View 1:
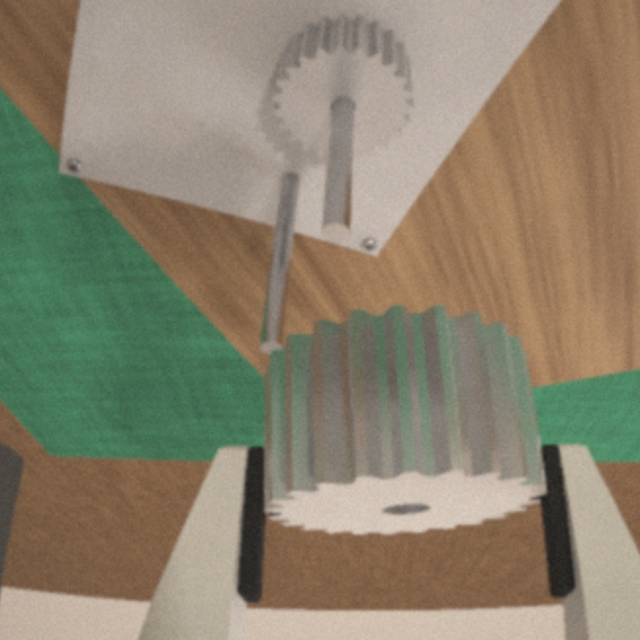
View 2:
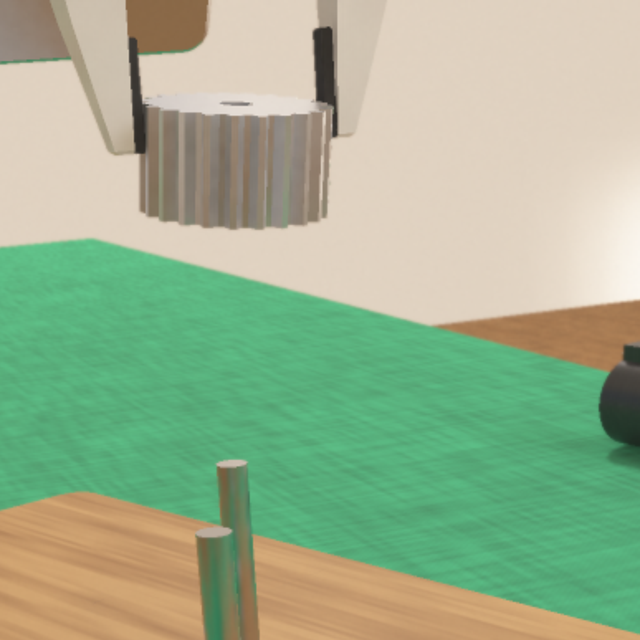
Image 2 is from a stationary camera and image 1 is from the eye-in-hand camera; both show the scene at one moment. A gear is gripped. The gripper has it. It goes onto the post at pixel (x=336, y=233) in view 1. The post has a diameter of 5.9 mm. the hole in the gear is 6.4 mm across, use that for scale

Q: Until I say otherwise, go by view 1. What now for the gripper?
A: Tilt the gear's tail end 2.9° left and 7.6° toward the camera, pivoting on its leading end. Shift the gear 10.2 mm left and 17.7 mm away from the camera. Then guide it straight on.
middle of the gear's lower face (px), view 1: (396, 370)
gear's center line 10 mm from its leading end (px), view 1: (401, 438)
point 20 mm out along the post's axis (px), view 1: (332, 310)
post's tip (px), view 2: (231, 463)
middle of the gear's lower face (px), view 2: (233, 211)
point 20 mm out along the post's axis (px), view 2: (223, 357)
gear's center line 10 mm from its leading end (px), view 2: (234, 157)
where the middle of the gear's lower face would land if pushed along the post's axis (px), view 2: (249, 438)
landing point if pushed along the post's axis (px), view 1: (390, 167)
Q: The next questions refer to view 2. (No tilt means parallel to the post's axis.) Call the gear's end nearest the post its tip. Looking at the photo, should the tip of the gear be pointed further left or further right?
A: It should be pointed further right.
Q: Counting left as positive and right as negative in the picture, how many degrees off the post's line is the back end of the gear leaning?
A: -5.2°
